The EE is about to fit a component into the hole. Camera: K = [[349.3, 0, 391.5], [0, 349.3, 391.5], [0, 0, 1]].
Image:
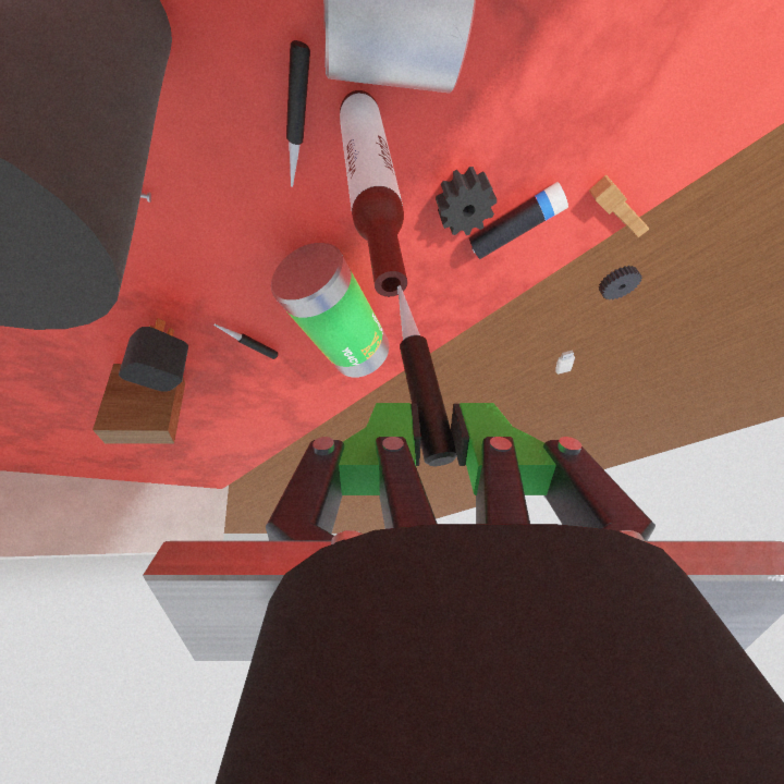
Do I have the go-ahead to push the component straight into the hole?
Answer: Not yet. Shift the component 2.7 mm left and 0.7 mm toward the camera. Then push it straight in.
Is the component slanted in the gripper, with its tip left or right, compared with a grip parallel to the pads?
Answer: left
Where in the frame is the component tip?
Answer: (399, 287)
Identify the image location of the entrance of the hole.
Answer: (391, 284)
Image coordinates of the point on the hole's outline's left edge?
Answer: (381, 286)
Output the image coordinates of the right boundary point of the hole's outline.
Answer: (400, 282)
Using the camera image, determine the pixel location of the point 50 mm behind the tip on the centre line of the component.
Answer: (429, 410)
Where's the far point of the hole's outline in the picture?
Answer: (392, 291)
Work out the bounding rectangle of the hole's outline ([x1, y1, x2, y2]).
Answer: [381, 276, 400, 291]
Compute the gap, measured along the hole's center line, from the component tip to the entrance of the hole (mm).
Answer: 1.3 mm
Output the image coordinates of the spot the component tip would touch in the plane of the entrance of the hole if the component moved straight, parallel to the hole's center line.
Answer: (398, 284)
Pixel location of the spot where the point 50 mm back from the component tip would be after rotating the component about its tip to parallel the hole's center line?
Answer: (424, 411)
